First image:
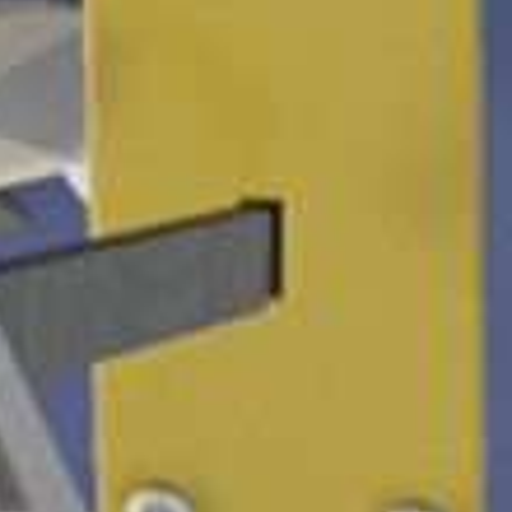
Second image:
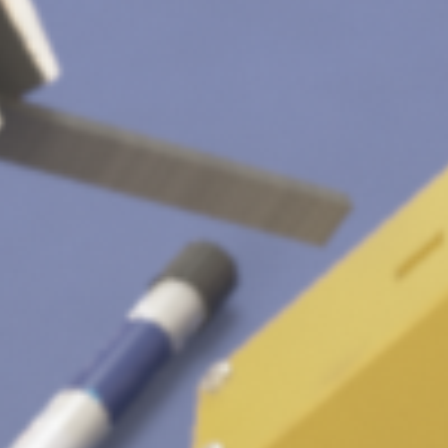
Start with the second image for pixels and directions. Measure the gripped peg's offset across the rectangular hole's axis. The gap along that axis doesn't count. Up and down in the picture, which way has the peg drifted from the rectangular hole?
Down
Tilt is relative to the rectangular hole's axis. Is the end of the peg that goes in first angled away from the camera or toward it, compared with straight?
away
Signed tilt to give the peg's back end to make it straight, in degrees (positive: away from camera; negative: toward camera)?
+19°
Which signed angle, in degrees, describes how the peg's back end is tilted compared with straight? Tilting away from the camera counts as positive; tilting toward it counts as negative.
-19°
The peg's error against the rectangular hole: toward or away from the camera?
Away
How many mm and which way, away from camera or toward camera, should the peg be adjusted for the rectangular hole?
1.4 mm toward the camera.
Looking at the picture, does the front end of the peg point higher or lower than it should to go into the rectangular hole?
higher
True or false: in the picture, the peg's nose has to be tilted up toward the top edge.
False
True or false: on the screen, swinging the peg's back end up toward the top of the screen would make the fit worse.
False
